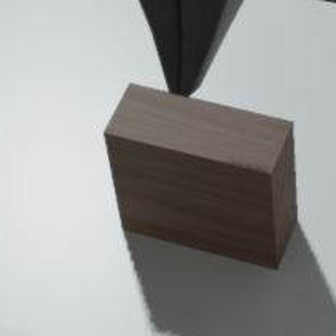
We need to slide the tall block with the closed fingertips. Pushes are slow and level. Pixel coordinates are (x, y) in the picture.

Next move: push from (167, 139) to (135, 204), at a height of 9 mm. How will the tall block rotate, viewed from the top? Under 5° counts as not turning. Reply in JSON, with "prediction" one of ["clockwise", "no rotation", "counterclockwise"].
{"prediction": "counterclockwise"}
